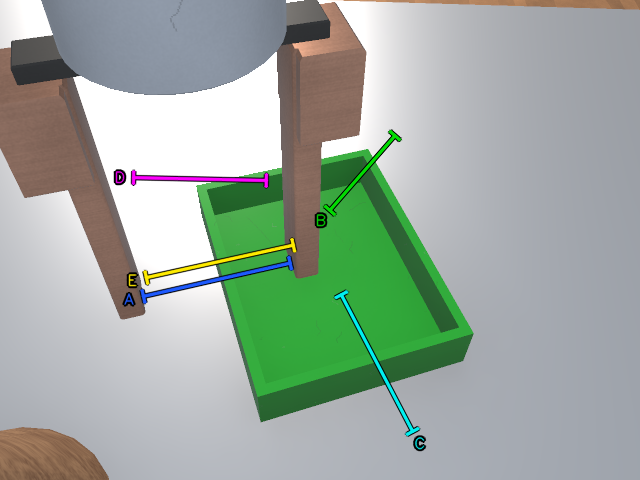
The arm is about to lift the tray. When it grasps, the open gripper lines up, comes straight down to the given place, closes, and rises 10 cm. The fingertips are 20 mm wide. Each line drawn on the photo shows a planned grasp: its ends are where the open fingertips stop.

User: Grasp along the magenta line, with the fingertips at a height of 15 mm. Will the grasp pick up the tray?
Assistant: No.
